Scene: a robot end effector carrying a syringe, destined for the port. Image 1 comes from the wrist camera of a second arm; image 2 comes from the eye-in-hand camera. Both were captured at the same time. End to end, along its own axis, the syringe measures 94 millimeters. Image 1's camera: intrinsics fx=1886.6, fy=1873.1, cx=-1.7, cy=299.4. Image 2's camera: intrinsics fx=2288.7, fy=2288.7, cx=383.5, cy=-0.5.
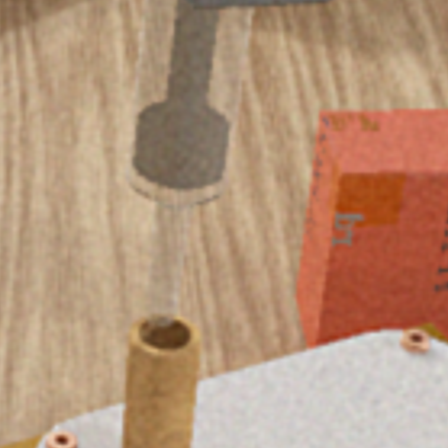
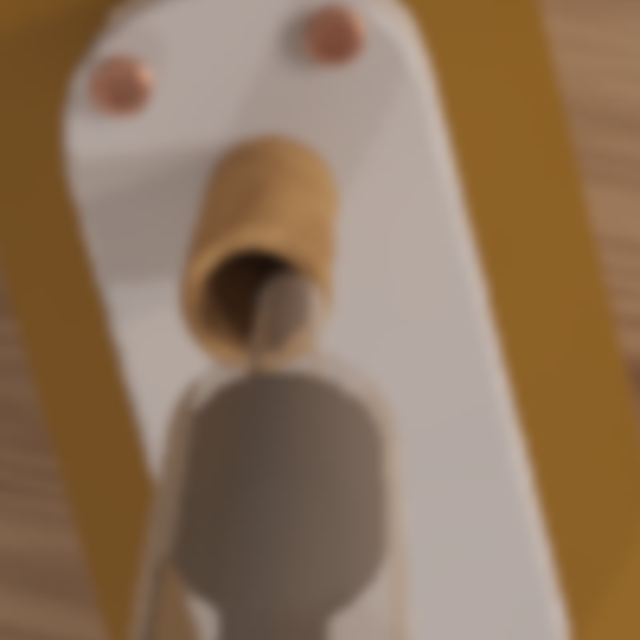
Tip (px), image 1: [159, 317]
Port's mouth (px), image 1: [165, 333]
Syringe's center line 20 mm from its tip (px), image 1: [175, 186]
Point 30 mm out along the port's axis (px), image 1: [180, 136]
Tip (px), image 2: [291, 302]
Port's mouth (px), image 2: [254, 301]
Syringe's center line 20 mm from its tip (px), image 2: [283, 445]
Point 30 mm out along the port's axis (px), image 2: [220, 505]
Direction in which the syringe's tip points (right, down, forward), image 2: [-0.02, -0.25, 0.97]
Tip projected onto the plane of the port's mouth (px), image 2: [291, 296]
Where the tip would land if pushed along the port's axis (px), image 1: [158, 323]
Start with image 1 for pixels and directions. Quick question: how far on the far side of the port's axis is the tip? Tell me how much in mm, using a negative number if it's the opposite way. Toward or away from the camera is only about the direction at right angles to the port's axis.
+2
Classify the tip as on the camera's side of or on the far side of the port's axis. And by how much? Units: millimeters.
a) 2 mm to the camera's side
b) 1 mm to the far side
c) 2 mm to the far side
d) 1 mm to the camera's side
c
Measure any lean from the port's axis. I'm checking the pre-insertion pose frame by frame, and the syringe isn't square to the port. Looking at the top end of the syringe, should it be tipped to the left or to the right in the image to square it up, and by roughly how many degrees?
To the left, about 2°
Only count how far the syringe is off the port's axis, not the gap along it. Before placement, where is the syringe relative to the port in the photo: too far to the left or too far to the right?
It's too far to the left.
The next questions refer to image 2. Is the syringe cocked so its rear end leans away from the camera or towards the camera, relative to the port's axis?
Away
